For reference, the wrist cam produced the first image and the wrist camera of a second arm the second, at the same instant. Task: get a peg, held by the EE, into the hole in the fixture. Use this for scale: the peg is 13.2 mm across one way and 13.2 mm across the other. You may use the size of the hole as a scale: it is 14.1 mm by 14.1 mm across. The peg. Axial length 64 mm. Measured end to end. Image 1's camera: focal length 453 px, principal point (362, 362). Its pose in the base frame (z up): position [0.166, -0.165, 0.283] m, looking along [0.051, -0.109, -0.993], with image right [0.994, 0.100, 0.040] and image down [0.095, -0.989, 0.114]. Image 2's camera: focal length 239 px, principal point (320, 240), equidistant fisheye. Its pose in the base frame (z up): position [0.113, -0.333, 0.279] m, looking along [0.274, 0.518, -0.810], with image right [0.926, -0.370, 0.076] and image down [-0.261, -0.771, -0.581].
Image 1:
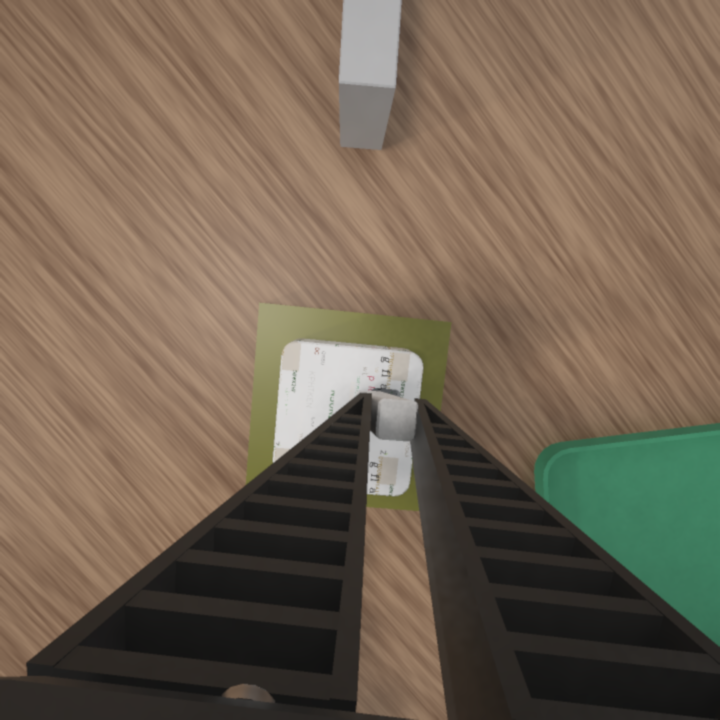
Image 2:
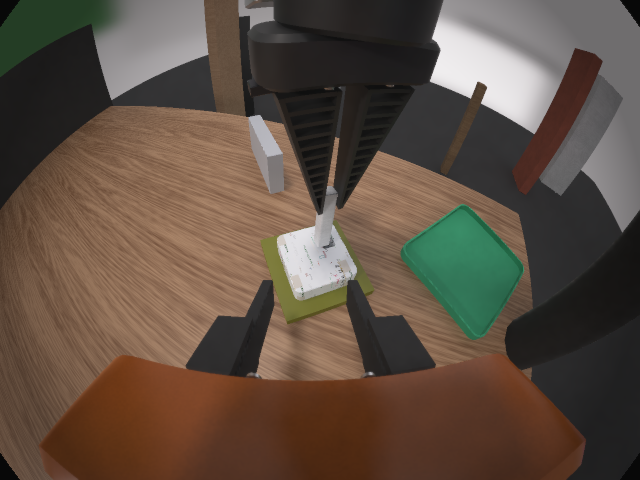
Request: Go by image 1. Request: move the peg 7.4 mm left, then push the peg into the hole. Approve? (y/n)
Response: No. That move goes the wrong way. Tilt the peg's back end 5° left and 7° down in the image, pivoting on its tip. Move the peg 7.4 mm right. Then slide it straight in.
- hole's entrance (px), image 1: (384, 403)
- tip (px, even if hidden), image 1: (369, 404)
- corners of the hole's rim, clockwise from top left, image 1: (371, 387), (400, 390), (397, 419), (368, 416)
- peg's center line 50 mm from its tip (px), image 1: (389, 416)
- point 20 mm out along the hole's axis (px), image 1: (388, 413)
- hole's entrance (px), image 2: (327, 242)
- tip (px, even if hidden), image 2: (321, 242)
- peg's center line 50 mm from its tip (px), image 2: (326, 203)
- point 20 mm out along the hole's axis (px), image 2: (329, 230)
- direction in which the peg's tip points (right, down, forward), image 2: [-0.09, 0.70, 0.71]
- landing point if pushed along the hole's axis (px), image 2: (321, 244)
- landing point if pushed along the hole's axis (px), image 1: (368, 403)
